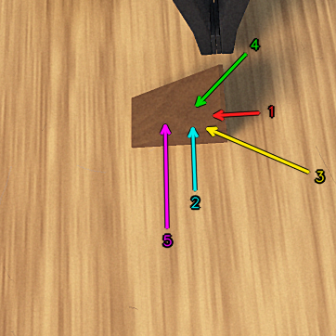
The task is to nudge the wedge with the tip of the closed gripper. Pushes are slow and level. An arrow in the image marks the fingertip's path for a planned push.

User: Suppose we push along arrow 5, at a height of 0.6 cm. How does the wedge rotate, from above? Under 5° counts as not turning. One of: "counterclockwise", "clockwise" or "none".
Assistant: clockwise

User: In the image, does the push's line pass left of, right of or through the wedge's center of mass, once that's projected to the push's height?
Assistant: Left of it

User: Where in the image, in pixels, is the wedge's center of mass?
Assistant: [190, 112]

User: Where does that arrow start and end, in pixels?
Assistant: From [167, 227] to [165, 125]
